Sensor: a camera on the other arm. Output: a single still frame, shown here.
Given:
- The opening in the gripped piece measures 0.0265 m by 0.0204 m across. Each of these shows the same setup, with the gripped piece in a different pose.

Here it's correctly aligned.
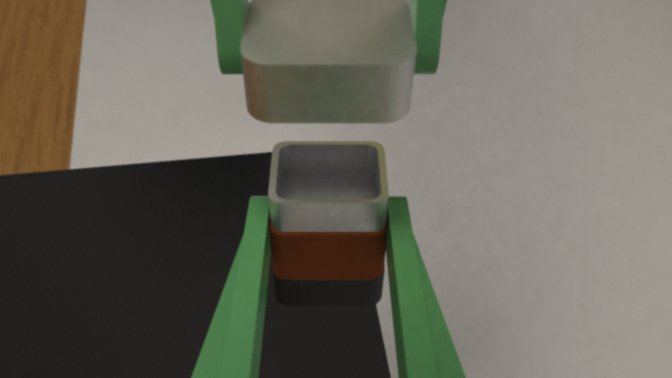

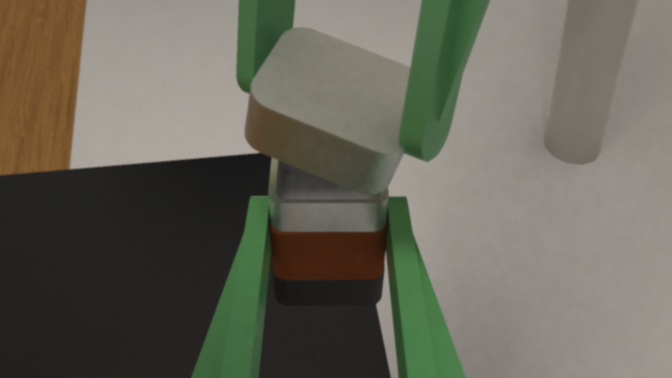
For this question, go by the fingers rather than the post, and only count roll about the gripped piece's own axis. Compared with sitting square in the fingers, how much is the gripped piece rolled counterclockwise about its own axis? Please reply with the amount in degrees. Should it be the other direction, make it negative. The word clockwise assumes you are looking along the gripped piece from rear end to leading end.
17

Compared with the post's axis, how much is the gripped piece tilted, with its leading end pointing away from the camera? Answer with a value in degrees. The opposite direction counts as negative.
8

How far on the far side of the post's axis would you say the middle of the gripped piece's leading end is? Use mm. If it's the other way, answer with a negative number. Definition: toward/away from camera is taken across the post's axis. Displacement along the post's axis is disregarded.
-1.9
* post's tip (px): (328, 170)
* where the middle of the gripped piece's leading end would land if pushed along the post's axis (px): (328, 176)
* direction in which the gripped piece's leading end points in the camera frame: [-0.20, 0.61, 0.76]

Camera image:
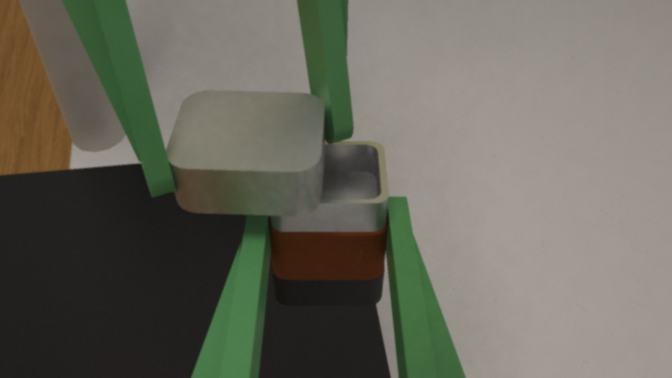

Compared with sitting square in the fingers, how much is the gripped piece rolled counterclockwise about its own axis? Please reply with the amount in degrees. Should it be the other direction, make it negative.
-27

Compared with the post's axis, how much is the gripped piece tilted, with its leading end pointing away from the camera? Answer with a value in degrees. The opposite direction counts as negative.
1

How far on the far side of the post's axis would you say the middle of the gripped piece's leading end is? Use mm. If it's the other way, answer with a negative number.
0.0
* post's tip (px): (328, 170)
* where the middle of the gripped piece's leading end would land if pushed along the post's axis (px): (253, 175)
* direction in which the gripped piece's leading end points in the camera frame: [0.00, 0.73, 0.69]

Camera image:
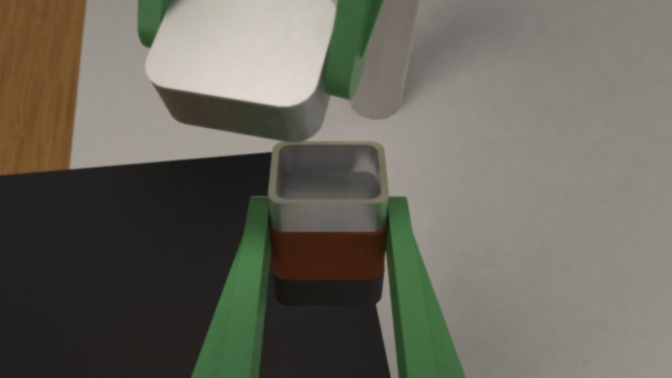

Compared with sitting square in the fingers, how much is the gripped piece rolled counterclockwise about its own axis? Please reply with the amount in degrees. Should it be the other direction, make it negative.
5

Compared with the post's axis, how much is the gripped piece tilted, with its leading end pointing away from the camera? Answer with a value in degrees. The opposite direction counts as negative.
20
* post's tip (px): (328, 170)
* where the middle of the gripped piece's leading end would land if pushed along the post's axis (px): (263, 172)
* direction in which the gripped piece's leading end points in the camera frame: [0.07, 0.45, 0.89]

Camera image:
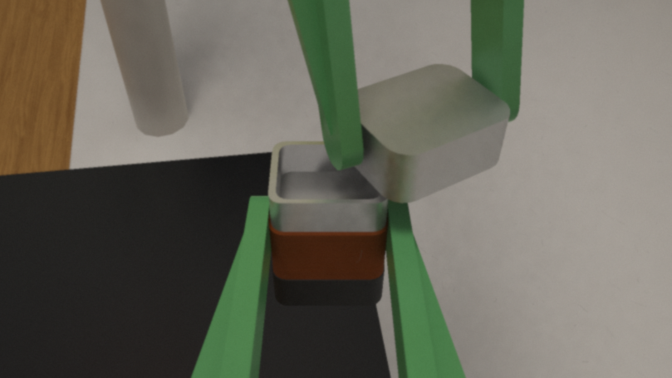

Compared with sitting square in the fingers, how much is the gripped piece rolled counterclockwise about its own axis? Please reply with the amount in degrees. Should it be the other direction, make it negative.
9

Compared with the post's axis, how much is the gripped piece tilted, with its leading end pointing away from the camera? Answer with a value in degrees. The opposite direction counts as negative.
-3

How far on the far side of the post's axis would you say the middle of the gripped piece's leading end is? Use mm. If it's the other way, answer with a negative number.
5.8
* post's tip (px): (328, 170)
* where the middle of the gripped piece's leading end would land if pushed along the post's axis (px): (418, 158)
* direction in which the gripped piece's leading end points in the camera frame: [-0.01, 0.77, 0.64]

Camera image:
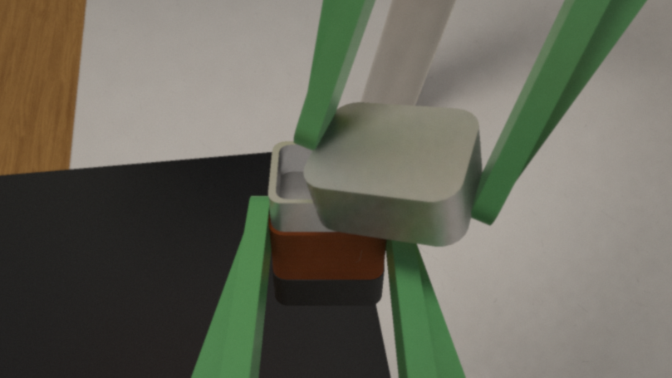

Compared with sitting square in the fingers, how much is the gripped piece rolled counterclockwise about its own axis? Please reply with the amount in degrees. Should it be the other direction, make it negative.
2

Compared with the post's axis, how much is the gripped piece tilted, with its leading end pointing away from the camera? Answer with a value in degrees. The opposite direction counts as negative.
2

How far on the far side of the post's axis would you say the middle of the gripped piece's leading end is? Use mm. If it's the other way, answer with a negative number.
-9.0
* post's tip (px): (328, 170)
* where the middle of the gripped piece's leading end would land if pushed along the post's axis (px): (398, 205)
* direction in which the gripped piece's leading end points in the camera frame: [0.22, 0.71, 0.67]

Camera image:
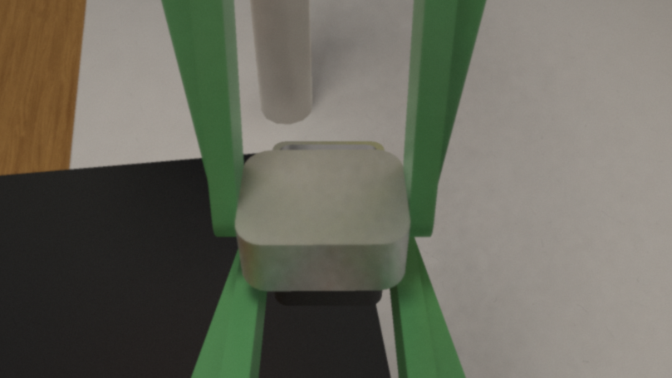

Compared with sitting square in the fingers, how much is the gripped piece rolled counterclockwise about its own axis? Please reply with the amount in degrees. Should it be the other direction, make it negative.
0

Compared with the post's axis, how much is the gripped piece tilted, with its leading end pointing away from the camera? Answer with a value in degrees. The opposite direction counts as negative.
-2

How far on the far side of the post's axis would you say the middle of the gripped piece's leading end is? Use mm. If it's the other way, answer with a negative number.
-19.8
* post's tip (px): (328, 170)
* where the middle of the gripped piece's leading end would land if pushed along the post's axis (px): (323, 242)
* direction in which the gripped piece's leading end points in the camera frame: [0.01, 0.75, 0.66]

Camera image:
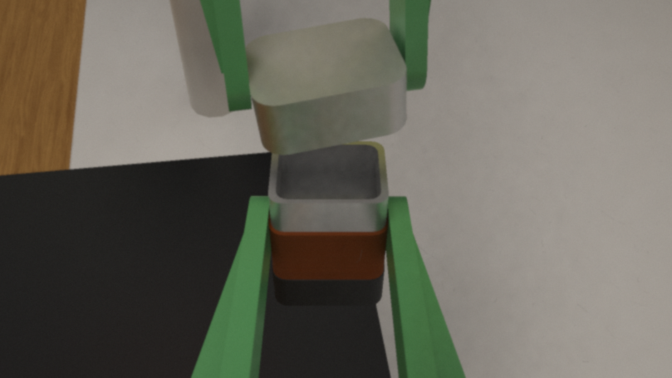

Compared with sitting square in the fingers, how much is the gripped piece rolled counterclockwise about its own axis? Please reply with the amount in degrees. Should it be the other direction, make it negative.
0

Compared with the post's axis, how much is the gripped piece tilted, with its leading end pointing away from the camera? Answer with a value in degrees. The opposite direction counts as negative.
1

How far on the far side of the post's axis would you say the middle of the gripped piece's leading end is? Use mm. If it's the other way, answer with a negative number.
6.6
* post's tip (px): (328, 170)
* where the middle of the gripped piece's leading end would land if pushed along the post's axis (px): (328, 150)
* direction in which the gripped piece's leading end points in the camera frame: [0.09, 0.72, 0.69]
